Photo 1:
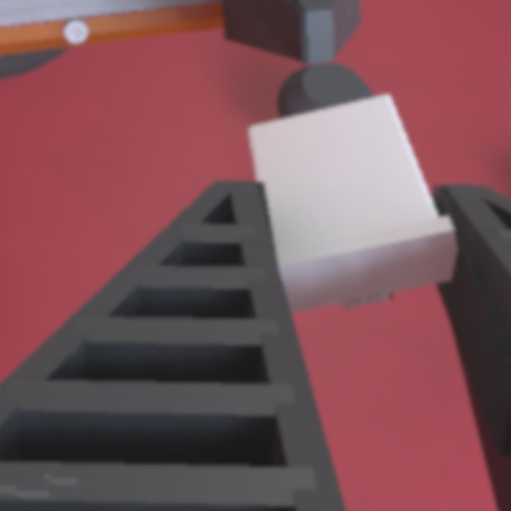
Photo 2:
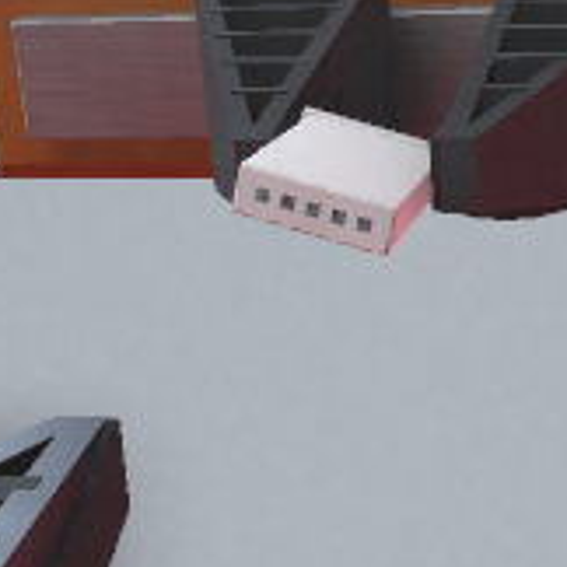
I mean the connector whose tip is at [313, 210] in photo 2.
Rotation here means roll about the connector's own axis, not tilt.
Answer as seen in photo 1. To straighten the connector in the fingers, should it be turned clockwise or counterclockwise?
clockwise
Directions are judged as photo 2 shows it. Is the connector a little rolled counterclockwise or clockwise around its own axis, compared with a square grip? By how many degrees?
16.4° clockwise
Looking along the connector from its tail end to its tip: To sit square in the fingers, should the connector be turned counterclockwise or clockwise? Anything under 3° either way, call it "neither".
clockwise
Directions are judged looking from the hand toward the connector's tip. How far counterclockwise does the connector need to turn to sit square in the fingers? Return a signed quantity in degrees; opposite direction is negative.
-16.4
